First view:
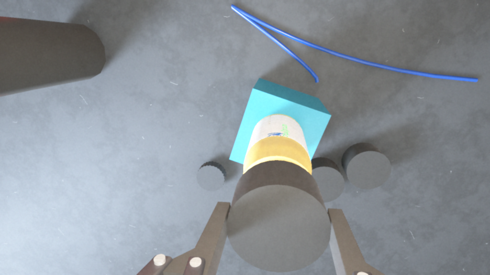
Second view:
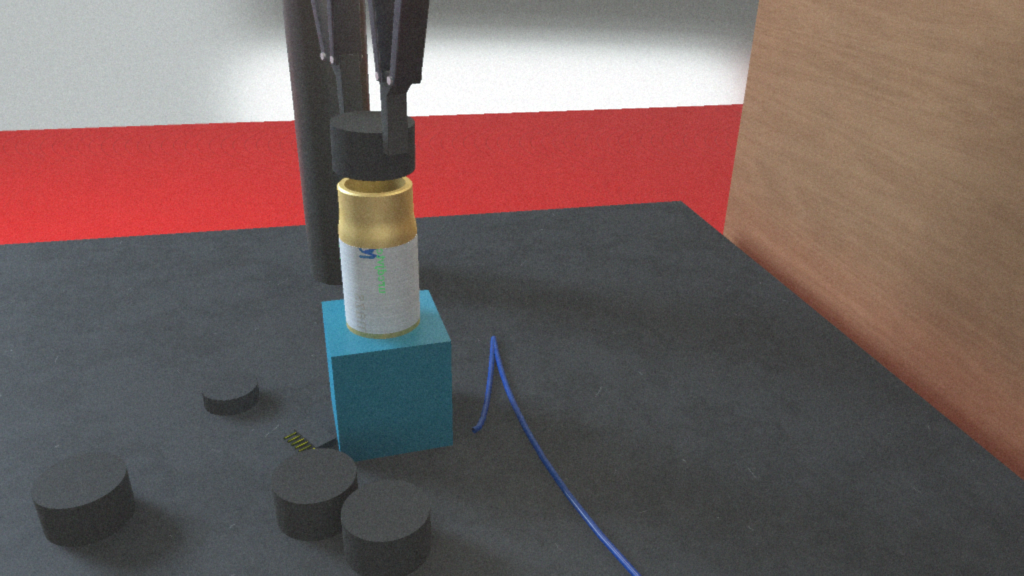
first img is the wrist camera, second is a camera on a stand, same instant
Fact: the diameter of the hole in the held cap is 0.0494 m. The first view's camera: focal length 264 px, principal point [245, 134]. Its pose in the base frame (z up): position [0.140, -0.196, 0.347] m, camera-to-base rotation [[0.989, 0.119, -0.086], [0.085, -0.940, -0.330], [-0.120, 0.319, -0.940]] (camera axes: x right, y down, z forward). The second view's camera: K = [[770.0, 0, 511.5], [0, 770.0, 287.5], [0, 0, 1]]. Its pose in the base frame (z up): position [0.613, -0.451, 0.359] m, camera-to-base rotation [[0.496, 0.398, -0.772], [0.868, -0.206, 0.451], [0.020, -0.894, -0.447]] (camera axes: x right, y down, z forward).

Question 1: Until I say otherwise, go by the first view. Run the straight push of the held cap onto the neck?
Yes. It's lined up and straight, so slide it straight on.
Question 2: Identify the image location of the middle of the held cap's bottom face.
[276, 199]
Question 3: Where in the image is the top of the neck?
[276, 190]
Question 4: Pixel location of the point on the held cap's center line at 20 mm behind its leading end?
[277, 218]
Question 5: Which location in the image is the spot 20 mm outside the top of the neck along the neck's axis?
[276, 208]
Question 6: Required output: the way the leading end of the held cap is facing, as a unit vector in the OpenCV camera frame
[0.10, -0.30, 0.95]
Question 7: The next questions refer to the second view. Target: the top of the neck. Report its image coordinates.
[375, 182]
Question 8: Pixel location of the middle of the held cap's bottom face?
[374, 167]
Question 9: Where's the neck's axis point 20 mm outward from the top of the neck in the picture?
[373, 153]
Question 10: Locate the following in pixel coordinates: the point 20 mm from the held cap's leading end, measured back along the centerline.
[373, 137]
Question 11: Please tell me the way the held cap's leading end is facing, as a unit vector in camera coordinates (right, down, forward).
[-0.05, 0.89, 0.46]
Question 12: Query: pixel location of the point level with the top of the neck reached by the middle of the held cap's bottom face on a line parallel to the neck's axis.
[375, 183]
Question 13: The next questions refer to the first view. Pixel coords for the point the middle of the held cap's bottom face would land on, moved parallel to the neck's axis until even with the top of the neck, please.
[276, 190]
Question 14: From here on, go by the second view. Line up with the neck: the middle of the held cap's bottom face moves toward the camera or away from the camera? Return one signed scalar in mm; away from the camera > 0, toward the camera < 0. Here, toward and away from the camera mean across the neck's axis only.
0.1
